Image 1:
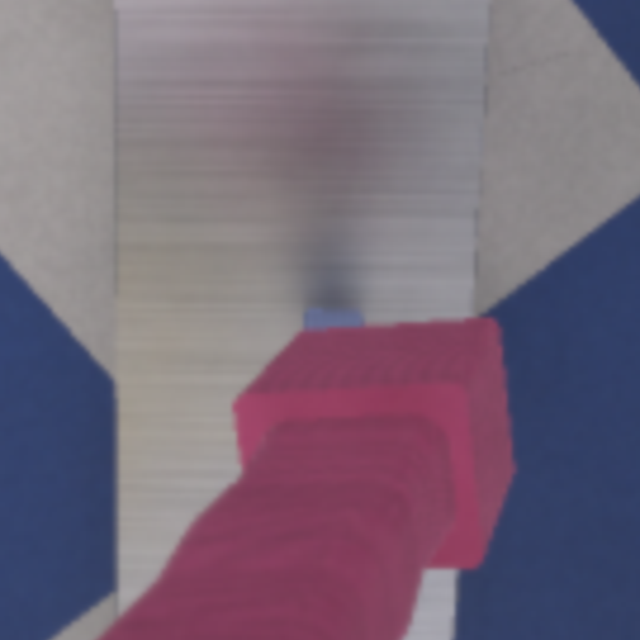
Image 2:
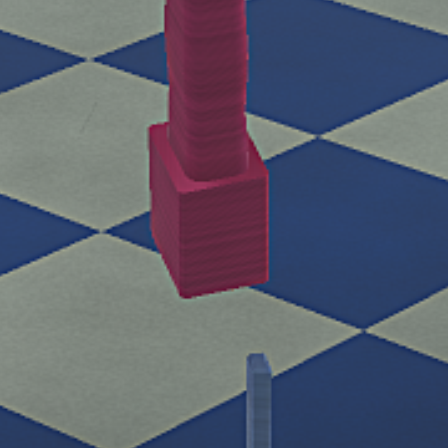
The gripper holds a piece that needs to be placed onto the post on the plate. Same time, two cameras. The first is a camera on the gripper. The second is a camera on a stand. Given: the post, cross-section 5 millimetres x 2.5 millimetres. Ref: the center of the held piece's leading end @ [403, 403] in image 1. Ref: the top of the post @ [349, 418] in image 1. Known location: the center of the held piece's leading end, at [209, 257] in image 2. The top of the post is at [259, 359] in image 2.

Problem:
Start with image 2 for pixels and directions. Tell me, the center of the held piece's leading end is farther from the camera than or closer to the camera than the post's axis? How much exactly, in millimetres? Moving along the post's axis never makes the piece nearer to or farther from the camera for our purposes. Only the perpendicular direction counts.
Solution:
farther, 1.7 mm
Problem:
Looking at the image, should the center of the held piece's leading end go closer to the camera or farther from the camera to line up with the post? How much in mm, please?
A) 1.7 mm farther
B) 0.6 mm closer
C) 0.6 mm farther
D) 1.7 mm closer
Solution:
D
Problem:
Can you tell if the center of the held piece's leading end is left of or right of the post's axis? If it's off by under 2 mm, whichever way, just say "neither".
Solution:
left
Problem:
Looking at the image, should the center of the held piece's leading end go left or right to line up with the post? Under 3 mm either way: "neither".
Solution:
right
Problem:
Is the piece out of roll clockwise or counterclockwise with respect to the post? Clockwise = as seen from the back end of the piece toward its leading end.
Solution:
counterclockwise
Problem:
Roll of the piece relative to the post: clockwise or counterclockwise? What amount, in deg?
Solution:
counterclockwise, 8.9°
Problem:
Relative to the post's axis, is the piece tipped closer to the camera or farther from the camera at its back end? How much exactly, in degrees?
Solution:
closer, 15.0°
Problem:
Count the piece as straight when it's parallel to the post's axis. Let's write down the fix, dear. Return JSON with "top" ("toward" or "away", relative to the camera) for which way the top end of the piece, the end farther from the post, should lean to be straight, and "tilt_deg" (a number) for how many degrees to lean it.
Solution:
{"top": "away", "tilt_deg": 15.0}
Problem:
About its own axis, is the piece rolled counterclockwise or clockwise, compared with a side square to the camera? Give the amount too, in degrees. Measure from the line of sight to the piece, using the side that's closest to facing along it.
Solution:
counterclockwise, 16.3°
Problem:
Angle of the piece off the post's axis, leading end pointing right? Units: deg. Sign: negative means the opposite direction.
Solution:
0.9
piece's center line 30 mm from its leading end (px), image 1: [306, 563]
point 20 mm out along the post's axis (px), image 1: [367, 526]
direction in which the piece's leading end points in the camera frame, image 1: [0.31, -0.24, 0.92]
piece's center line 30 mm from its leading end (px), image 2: [206, 57]
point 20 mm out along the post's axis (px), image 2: [261, 210]
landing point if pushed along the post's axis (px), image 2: [209, 353]
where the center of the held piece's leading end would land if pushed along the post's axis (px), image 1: [387, 344]
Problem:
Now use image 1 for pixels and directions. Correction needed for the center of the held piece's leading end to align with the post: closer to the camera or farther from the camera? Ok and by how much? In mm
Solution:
farther, 5.1 mm
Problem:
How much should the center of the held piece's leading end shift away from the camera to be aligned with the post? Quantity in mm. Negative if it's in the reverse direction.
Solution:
5.1
